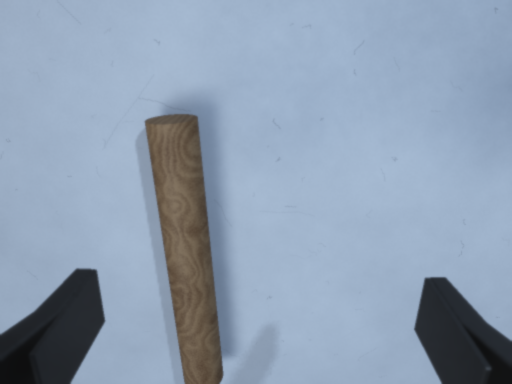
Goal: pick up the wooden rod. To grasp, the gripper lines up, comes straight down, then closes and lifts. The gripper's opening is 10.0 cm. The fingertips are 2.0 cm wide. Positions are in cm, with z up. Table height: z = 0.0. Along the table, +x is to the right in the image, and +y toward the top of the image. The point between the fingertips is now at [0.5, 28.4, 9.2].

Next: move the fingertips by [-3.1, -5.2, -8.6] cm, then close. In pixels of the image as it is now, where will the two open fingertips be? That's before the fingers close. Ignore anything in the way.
[119, 277] and [293, 281]

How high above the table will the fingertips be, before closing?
0.7 cm

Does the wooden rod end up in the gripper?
Yes.

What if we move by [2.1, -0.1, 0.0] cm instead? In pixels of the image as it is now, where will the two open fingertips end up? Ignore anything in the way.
[168, 298] and [486, 306]

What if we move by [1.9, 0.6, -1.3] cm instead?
[170, 258] and [465, 265]

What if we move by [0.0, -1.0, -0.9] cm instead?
[115, 303] and [404, 310]
